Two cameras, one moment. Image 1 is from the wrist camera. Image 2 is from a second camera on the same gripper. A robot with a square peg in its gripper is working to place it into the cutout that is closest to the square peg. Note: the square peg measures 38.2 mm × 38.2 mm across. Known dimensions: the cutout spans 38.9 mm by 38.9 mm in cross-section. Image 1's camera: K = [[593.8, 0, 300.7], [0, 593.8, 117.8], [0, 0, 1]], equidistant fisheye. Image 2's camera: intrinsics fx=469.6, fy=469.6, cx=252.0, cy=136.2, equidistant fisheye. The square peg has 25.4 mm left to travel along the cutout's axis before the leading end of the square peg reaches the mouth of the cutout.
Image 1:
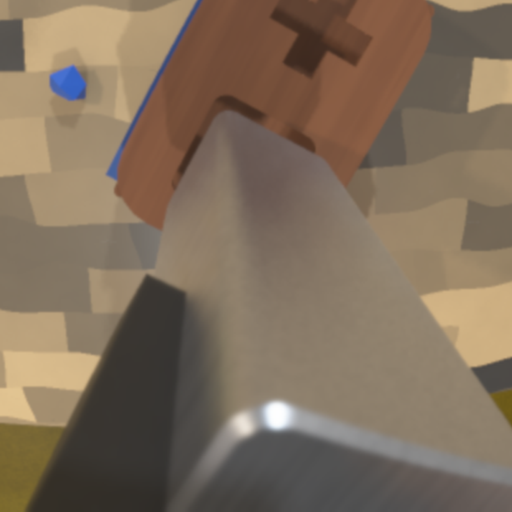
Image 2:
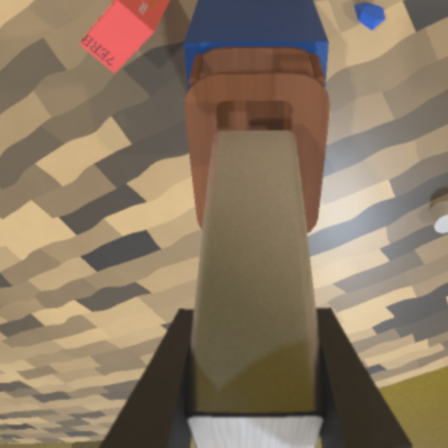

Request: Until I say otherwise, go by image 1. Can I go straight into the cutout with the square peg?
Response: Yes. It's lined up and straight, so push it straight in.
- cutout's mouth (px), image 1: [243, 166]
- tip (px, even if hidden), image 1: [247, 189]
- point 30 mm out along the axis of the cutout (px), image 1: [248, 194]
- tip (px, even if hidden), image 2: [254, 162]
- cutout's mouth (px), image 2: [254, 132]
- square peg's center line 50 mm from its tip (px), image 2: [254, 239]
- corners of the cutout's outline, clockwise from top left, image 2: [215, 101], [292, 100], [290, 161], [219, 162]
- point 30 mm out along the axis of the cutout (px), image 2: [254, 168]
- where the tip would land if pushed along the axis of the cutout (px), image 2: [254, 132]
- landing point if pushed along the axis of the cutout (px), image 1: [243, 166]
